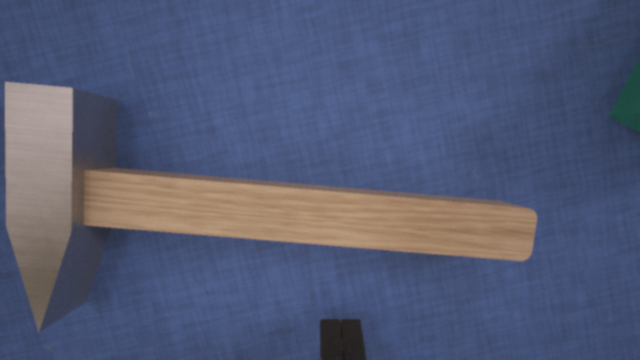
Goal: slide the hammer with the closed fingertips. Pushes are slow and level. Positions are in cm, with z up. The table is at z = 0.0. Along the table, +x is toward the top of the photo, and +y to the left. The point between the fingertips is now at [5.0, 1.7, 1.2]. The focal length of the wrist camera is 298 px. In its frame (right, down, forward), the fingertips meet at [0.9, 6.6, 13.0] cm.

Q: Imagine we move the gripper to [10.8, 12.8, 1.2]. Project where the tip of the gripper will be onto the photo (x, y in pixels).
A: [74, 199]

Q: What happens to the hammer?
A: It slides along with almost no turn.
